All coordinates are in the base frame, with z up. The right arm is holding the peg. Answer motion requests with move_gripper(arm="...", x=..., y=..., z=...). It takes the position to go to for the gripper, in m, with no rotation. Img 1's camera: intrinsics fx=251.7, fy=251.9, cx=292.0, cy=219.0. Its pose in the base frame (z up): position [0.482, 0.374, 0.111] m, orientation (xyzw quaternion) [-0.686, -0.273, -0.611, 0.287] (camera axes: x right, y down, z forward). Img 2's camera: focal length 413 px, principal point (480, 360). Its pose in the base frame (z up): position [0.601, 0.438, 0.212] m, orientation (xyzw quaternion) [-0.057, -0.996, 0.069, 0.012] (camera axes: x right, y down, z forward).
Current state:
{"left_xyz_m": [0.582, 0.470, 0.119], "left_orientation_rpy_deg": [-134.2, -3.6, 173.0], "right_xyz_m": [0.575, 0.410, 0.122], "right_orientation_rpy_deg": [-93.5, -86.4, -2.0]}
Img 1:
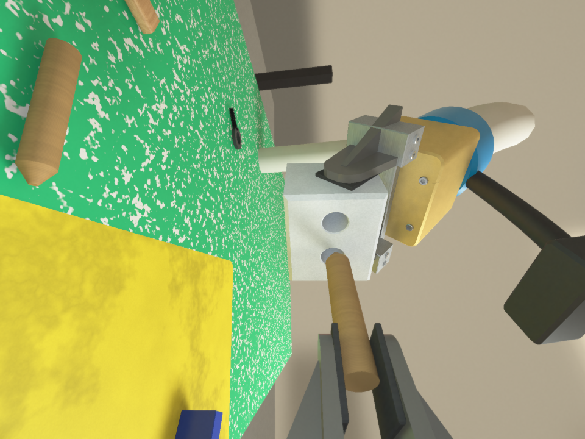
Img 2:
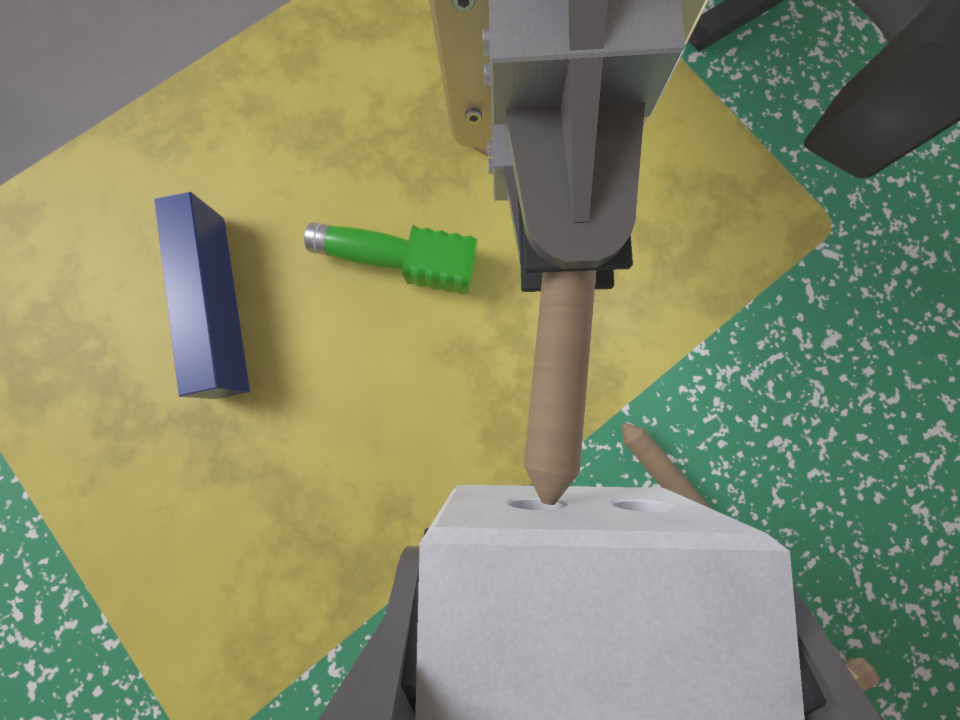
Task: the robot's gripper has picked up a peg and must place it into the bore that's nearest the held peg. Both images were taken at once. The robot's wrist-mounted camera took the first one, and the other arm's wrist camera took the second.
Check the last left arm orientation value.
[-134.2, -3.6, 173.0]
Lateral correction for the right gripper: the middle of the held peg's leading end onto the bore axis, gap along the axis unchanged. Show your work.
Now at [0.575, 0.410, 0.122]
Move by [0.002, 0.000, -0.002]
x: 0.575 + 0.002 = 0.577
y: 0.410 + 0.000 = 0.410
z: 0.122 - 0.002 = 0.120
So: move_gripper(arm="right", x=0.577, y=0.410, z=0.120)
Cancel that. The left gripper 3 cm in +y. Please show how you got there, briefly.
Now at [0.582, 0.470, 0.119]
Move by [0.000, 0.030, 0.000]
x: 0.582 + 0.000 = 0.582
y: 0.470 + 0.030 = 0.500
z: 0.119 + 0.000 = 0.119
So: move_gripper(arm="left", x=0.582, y=0.500, z=0.119)
